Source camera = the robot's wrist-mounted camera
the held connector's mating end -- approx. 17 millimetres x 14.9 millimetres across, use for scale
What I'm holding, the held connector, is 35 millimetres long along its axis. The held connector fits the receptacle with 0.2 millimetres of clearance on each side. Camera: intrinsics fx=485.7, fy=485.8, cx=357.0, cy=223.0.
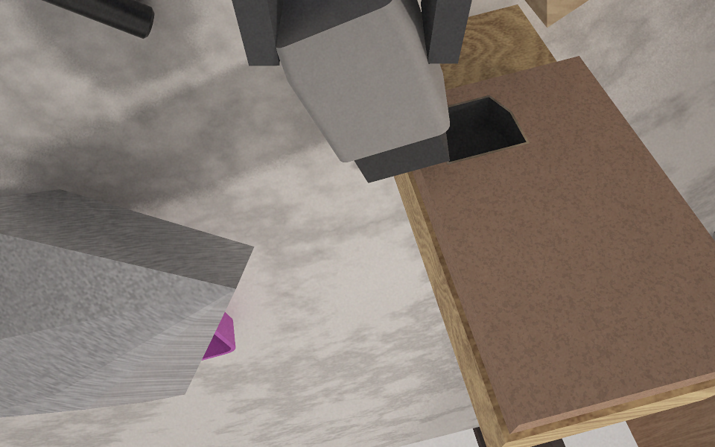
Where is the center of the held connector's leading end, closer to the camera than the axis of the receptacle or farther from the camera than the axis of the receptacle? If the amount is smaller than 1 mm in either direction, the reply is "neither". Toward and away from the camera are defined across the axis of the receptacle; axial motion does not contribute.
closer
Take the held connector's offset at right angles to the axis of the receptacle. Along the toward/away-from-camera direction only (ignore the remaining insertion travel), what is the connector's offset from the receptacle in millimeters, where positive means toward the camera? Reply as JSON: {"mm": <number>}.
{"mm": 11.6}
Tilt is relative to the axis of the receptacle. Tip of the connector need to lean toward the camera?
No
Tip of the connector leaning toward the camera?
Yes
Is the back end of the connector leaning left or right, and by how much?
Left, 17.5°
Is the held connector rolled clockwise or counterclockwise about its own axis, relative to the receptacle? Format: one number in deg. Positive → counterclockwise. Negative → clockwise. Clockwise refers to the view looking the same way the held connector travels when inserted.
-12.6
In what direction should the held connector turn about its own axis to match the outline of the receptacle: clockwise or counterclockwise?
counterclockwise
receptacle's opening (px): (475, 127)
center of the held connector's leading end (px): (406, 146)
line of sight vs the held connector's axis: 47.8°
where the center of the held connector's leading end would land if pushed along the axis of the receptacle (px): (407, 166)
